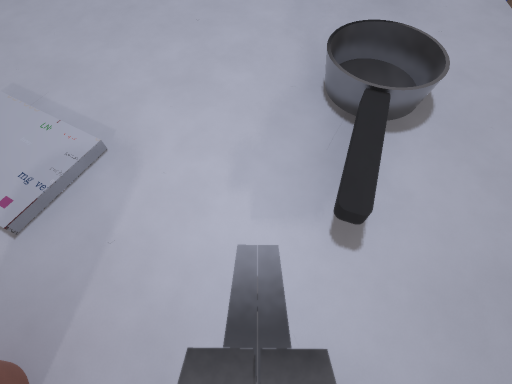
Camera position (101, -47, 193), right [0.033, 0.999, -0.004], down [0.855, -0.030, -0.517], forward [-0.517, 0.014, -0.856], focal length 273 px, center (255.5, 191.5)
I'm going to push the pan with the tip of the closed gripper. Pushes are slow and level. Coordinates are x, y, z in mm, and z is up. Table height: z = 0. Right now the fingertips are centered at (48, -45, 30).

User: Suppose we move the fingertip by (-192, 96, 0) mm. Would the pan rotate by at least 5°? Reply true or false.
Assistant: true

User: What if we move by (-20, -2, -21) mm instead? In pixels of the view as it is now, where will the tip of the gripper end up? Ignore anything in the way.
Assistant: (254, 237)

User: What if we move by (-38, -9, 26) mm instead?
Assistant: (240, 180)
